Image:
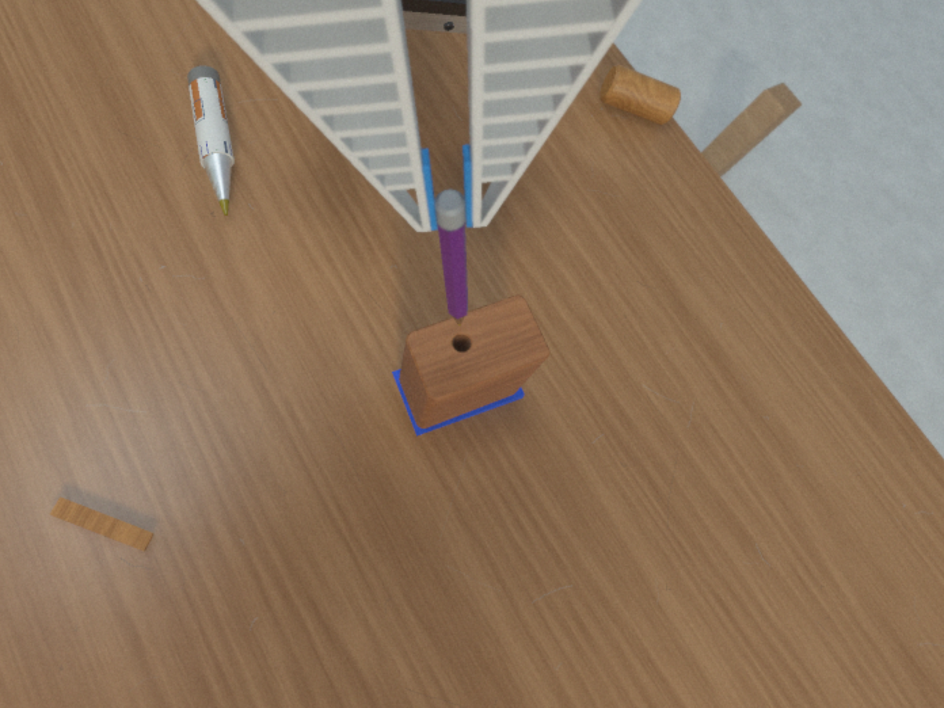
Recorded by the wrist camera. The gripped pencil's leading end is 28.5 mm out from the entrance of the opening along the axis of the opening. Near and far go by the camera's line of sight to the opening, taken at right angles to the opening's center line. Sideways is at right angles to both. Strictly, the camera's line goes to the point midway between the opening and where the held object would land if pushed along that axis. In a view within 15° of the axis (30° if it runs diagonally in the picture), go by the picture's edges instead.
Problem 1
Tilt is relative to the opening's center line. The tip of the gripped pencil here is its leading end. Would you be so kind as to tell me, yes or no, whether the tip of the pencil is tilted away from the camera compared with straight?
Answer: Yes

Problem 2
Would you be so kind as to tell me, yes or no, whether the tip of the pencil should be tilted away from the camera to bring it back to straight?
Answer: No

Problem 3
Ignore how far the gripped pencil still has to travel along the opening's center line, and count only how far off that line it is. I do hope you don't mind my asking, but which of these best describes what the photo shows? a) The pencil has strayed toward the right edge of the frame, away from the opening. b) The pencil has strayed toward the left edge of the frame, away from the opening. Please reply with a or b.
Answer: b

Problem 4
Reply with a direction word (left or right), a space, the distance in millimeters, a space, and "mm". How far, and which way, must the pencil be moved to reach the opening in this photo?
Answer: right 3.4 mm

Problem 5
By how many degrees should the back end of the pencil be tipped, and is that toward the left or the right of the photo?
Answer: 8.4°, toward the right.

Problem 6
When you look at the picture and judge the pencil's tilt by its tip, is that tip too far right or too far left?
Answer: The tip is too far right.

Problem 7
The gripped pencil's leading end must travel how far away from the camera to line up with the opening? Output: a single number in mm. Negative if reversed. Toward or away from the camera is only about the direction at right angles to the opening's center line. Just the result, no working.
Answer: 4.2

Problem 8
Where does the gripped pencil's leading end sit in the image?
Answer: (459, 325)

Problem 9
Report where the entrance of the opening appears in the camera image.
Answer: (461, 342)

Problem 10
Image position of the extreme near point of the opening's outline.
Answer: (458, 350)

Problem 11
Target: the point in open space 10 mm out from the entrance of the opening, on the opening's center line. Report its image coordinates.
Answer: (465, 334)

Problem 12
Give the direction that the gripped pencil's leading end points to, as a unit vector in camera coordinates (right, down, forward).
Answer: [0.07, 0.35, 0.93]

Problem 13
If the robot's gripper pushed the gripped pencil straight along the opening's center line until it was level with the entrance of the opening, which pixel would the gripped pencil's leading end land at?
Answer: (450, 348)
